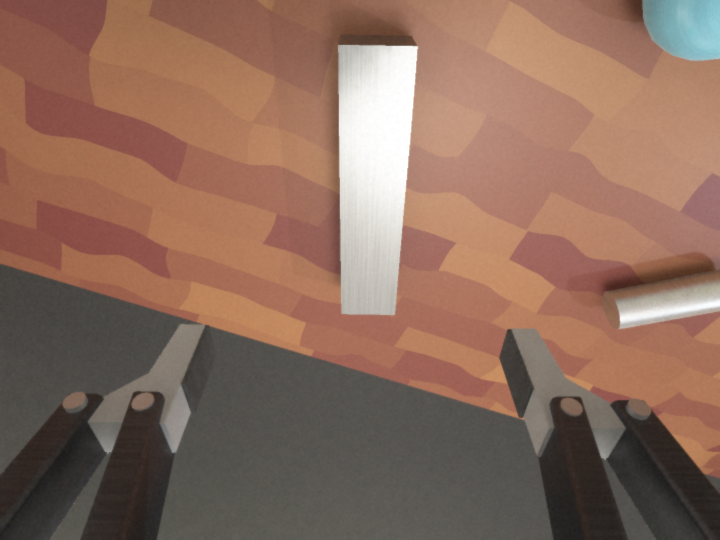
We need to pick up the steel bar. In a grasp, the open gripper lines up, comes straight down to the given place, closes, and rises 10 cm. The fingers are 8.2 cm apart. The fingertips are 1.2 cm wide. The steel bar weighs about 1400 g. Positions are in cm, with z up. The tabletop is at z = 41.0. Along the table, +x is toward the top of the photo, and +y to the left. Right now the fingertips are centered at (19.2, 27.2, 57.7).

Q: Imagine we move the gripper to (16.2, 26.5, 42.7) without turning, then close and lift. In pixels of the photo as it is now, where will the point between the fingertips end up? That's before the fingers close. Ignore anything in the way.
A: (372, 196)

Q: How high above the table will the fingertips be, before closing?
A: 1.7 cm

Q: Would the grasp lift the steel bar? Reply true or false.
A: true
